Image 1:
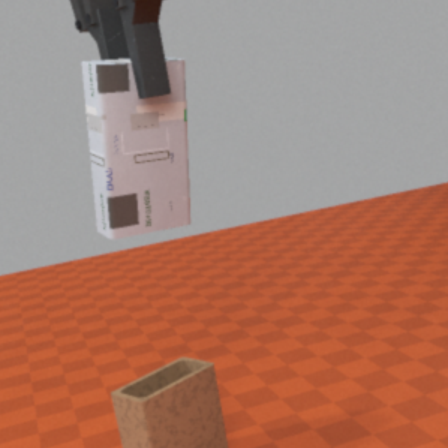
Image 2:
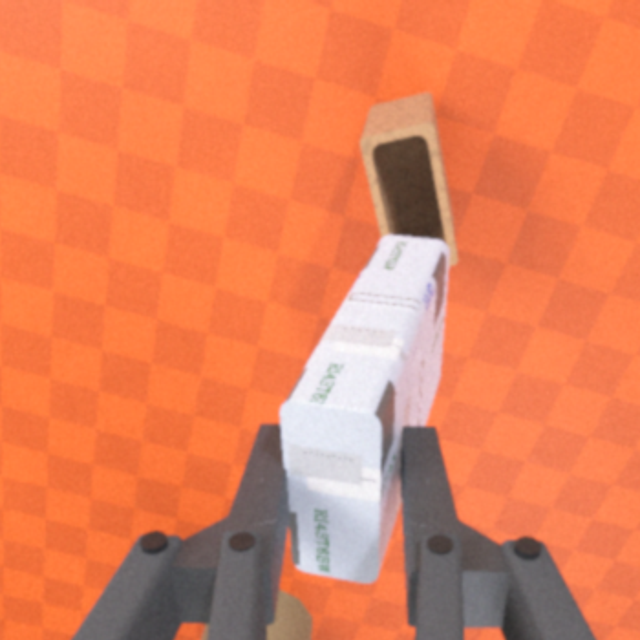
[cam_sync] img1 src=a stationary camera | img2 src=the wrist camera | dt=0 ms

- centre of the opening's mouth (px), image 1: [163, 377]
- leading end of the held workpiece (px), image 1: [144, 226]
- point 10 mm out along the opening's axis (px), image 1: [160, 361]
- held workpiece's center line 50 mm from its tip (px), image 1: [138, 129]
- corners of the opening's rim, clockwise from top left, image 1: [117, 391], [182, 359], [207, 364], [142, 399]
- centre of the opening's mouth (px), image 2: [410, 204]
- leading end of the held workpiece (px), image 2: [410, 314]
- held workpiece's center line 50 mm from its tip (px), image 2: [370, 410]
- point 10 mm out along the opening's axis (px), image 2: [410, 212]
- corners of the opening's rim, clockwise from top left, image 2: [369, 145], [426, 132], [449, 258], [396, 268]
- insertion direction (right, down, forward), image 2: [0.06, -0.56, 0.82]
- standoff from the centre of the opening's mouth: 83.3 mm
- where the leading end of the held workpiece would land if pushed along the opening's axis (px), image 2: [413, 221]
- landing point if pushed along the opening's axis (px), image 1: [172, 373]

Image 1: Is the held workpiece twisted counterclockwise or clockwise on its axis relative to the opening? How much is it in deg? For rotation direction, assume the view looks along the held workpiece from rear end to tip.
clockwise, 14 degrees

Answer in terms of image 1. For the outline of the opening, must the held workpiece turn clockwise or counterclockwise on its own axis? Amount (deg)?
counterclockwise, 14 degrees

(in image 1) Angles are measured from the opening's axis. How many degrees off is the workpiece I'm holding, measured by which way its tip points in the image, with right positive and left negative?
-7°

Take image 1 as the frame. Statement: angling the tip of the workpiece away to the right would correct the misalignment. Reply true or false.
true

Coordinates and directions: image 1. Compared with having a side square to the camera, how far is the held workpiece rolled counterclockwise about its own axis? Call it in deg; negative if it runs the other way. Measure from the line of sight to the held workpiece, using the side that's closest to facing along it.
26

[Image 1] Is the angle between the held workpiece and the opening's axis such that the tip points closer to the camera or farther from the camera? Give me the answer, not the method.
farther

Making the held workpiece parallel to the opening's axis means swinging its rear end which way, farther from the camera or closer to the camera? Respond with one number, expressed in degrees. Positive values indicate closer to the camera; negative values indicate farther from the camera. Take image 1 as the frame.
-8

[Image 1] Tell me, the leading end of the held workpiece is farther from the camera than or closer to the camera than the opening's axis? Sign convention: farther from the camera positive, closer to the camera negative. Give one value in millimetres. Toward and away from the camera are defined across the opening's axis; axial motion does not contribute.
3.9

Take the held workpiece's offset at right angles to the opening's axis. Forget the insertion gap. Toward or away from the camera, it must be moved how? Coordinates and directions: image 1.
Toward the camera

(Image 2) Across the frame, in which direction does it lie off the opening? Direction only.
right

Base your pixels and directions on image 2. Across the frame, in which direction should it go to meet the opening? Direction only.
left
